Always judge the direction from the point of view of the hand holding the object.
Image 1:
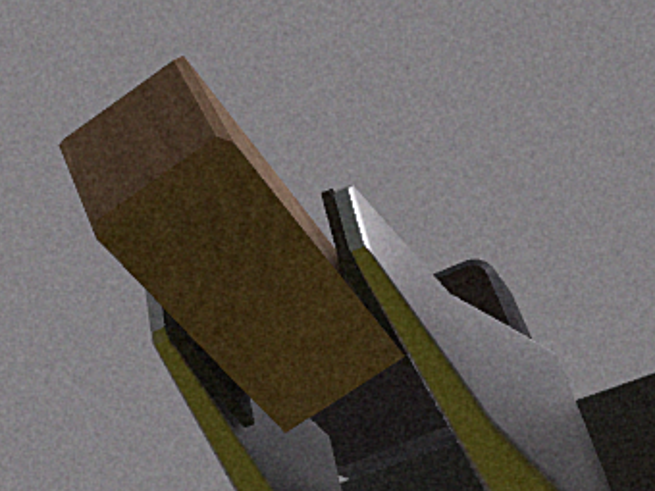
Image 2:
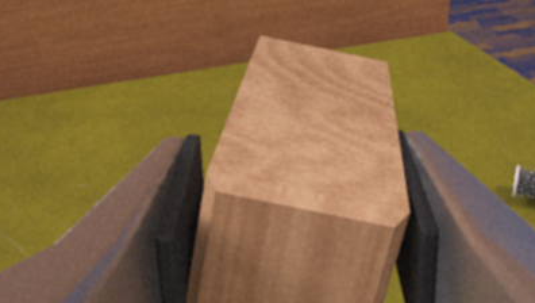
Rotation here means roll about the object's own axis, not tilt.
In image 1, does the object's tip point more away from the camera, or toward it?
toward
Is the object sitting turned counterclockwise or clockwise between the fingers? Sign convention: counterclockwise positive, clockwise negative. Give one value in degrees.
-12
